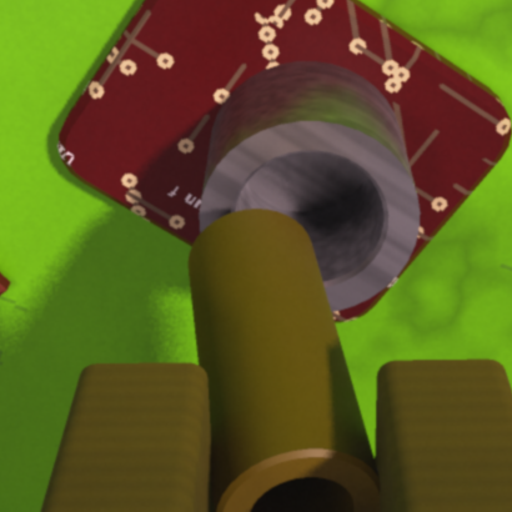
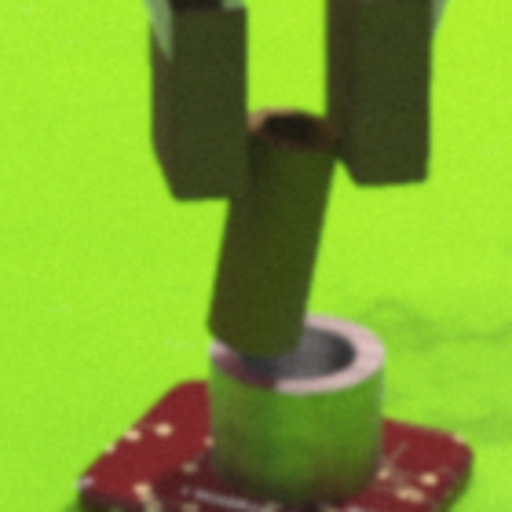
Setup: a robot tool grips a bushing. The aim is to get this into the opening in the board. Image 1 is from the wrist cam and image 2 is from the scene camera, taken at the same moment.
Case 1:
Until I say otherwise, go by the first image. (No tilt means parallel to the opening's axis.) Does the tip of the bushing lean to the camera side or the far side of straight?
It leans to the camera side, by 6°.
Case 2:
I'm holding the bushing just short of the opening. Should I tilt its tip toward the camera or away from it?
Away from the camera.
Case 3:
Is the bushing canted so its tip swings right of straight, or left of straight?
Left
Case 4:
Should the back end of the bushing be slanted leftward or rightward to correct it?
It should be slanted leftward.
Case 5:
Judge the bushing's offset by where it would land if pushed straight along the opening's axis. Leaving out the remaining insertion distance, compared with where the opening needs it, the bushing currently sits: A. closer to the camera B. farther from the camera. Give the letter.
B
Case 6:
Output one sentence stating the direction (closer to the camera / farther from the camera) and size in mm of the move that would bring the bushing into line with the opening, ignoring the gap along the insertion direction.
Move it 1.8 mm closer to the camera.
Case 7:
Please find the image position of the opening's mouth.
(309, 221)
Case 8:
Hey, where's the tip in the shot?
(251, 260)
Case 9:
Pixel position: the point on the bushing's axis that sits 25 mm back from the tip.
(294, 482)
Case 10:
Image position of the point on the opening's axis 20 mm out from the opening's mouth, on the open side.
(316, 353)
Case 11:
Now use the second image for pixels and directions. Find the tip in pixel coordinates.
(253, 330)
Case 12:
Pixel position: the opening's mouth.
(295, 351)
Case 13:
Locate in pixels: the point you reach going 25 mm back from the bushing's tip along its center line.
(288, 148)
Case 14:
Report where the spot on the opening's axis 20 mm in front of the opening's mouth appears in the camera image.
(295, 201)
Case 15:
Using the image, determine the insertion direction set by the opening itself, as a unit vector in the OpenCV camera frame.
[0.06, 0.92, 0.38]
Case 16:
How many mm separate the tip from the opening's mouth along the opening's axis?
4.1 mm
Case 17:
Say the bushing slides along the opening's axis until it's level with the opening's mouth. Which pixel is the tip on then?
(253, 361)
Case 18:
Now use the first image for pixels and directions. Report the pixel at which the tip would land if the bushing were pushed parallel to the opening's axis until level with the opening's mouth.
(252, 237)
